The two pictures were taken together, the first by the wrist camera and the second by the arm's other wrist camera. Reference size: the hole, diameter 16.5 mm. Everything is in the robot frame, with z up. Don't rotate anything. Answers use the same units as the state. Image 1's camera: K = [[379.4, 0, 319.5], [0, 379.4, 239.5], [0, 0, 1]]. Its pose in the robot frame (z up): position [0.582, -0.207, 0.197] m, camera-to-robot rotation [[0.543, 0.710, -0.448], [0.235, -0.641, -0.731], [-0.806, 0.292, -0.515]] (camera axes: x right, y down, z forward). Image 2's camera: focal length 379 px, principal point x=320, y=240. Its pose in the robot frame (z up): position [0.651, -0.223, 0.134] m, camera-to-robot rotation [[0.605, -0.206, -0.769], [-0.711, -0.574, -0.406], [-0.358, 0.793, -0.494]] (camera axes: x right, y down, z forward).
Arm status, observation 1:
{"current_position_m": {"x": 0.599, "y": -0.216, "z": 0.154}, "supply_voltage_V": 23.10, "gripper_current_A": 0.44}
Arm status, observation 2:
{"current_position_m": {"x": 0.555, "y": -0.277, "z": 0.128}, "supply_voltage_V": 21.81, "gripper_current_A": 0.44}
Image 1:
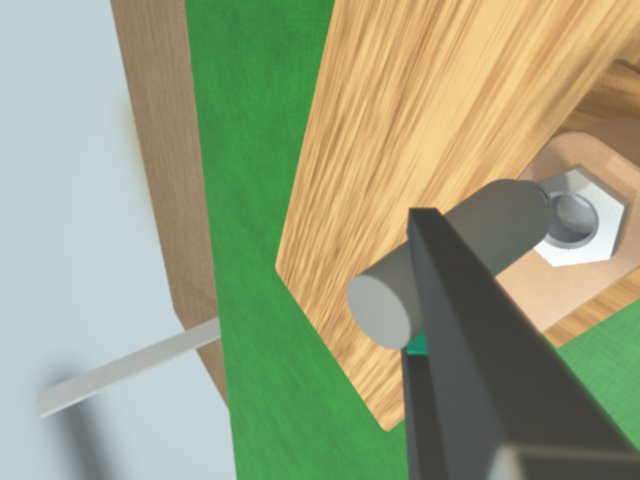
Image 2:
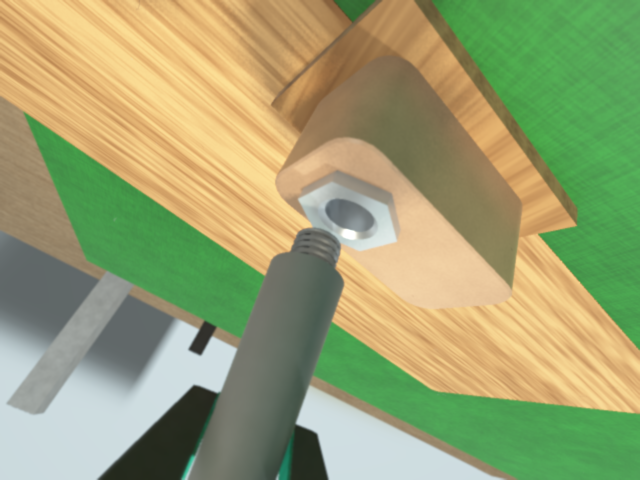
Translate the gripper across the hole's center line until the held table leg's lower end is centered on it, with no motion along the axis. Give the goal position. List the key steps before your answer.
Now at {"x": 0.555, "y": -0.277, "z": 0.128}
Move by {"x": 0.011, "y": 0.000, "z": 0.000}
x: 0.555 + 0.011 = 0.566
y: -0.277 + 0.000 = -0.277
z: 0.128 + 0.000 = 0.128
Answer: {"x": 0.566, "y": -0.277, "z": 0.128}

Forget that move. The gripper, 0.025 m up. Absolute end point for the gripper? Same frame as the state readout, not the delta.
{"x": 0.555, "y": -0.277, "z": 0.153}
